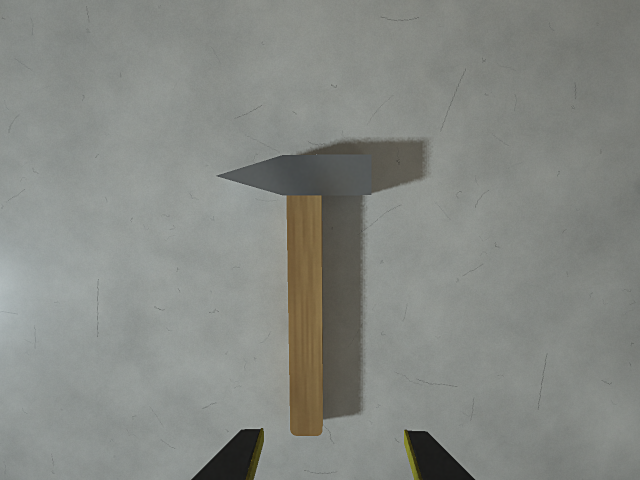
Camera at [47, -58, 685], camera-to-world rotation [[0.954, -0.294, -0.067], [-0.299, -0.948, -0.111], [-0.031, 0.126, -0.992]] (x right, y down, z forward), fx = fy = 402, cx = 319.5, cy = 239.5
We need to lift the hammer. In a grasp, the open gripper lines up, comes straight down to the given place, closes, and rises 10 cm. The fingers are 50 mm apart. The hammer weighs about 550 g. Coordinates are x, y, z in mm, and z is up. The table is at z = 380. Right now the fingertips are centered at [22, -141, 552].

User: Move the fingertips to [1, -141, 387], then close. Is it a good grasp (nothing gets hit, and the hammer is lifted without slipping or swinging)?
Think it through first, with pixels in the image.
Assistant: Open fingertips: [273, 311] and [338, 311]
Their height above the table: 7 mm
Way in: clear.
The fingers overlap it by 14 mm from their tips.
Width at the pads: 24 mm
Once gripped, the pads press on it head-on.
Weight: about 550 g
Center of mass: [309, 190], 92 mm horizontally from the middle of where it's gripped
That's more twist than the pads can resist.
Answer: No

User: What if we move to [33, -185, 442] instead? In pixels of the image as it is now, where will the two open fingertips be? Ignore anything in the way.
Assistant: [330, 387] and [409, 387]

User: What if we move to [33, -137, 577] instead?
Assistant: [280, 463] and [452, 465]
